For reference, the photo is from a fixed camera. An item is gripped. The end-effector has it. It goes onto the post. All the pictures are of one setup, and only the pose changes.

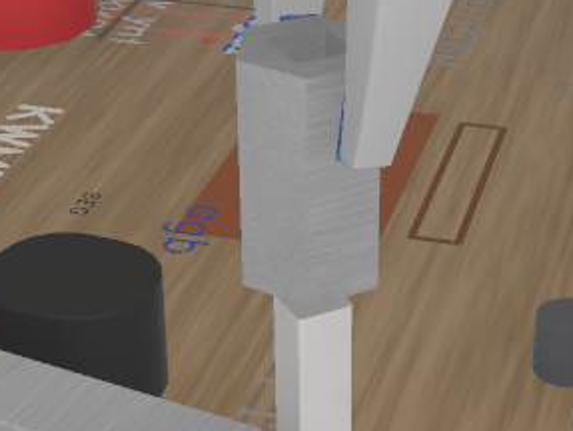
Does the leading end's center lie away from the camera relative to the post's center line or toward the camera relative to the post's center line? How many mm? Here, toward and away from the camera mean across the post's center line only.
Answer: 0 mm
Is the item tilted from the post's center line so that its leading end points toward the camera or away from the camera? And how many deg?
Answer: 0°

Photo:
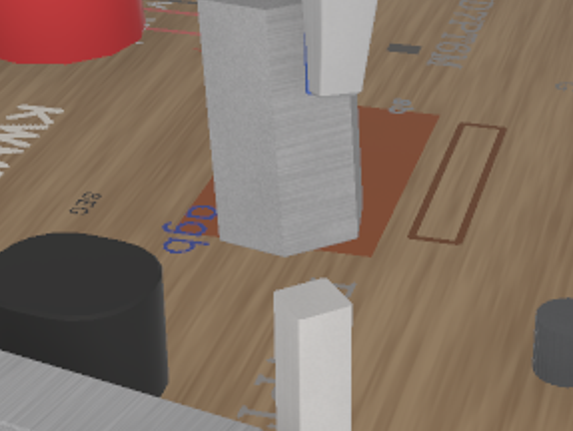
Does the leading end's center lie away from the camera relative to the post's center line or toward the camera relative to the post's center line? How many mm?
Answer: toward, 3 mm
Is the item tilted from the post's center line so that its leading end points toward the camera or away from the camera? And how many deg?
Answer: toward, 4°

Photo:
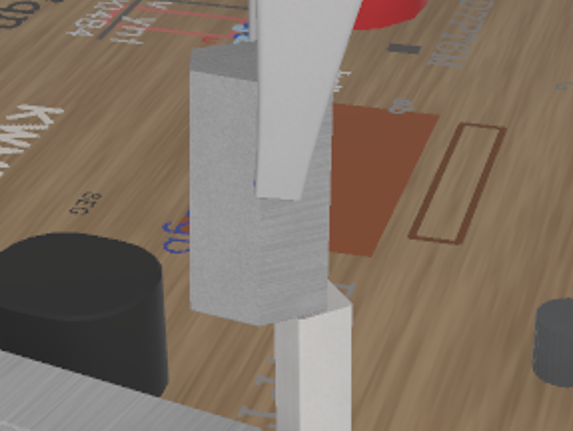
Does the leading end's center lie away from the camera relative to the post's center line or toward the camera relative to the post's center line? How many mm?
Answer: toward, 4 mm
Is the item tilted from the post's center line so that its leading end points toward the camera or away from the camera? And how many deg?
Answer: toward, 8°

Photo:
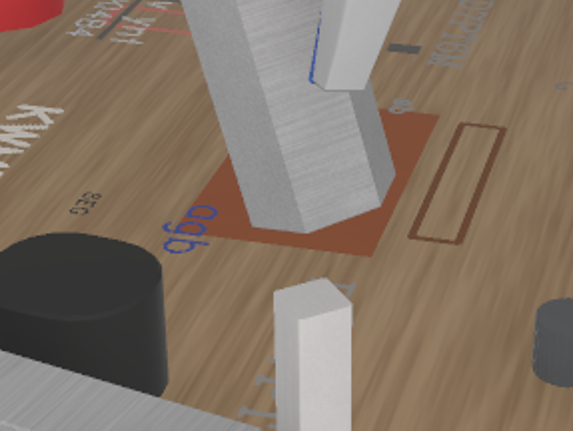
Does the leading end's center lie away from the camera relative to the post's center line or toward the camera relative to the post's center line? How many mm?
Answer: away, 1 mm
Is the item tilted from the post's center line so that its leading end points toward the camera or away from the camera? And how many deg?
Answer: toward, 7°

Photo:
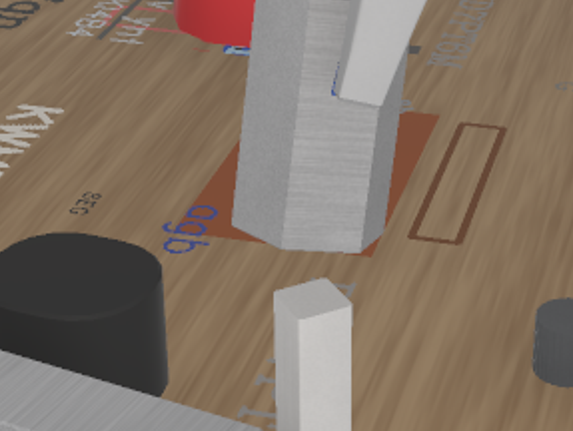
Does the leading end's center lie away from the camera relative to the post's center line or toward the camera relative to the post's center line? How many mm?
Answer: toward, 2 mm
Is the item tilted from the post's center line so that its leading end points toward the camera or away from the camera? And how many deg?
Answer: toward, 12°

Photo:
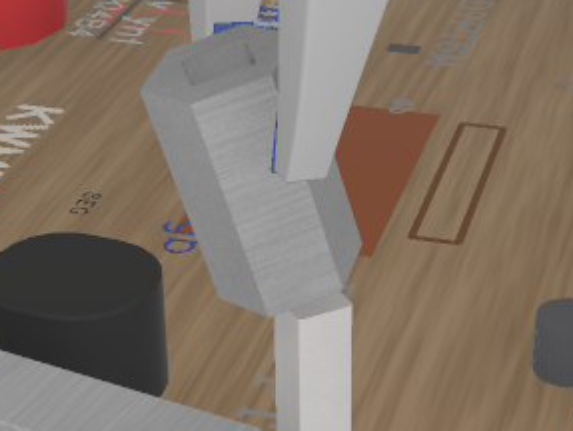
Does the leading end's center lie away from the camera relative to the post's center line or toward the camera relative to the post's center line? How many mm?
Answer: toward, 1 mm
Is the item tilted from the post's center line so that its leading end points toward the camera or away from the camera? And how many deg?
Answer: away, 2°
